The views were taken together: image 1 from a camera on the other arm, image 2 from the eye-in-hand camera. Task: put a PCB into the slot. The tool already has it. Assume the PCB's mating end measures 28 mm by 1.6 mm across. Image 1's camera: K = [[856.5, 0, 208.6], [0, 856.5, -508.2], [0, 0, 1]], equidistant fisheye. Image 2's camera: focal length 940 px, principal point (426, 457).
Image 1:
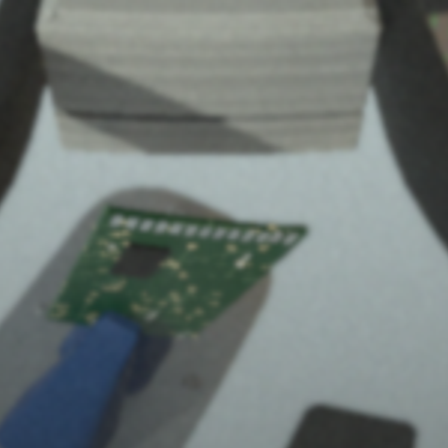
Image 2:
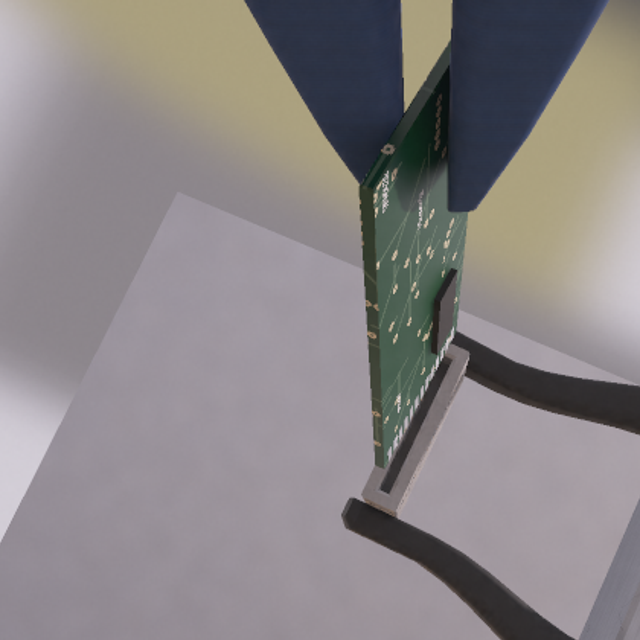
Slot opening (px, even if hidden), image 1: (209, 131)
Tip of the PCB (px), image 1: (209, 222)
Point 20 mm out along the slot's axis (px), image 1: (209, 209)
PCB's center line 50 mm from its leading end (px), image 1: (136, 309)
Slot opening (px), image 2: (416, 423)
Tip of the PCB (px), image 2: (417, 397)
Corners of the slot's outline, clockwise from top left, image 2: (442, 354), (452, 358), (389, 493), (378, 489)
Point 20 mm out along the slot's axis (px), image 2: (417, 401)
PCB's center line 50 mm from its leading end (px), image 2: (424, 191)
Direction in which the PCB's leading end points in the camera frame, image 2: [-0.03, 0.41, 0.91]
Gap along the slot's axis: 23.8 mm
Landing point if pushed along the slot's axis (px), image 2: (416, 423)
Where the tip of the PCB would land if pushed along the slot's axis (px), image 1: (209, 131)
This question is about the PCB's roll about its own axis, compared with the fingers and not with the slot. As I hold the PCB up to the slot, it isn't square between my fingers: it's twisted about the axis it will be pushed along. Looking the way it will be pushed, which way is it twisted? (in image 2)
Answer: Clockwise
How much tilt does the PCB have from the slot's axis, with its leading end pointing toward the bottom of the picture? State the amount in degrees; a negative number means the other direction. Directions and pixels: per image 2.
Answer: 16
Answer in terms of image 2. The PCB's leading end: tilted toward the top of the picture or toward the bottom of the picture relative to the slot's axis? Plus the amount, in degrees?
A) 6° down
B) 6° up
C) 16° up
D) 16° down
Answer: D
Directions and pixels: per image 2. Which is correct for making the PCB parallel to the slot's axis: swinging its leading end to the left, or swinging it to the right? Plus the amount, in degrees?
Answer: 0°
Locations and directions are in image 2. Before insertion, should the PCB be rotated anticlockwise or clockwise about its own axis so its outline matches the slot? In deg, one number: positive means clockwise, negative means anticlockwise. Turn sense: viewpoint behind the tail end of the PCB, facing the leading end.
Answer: 0
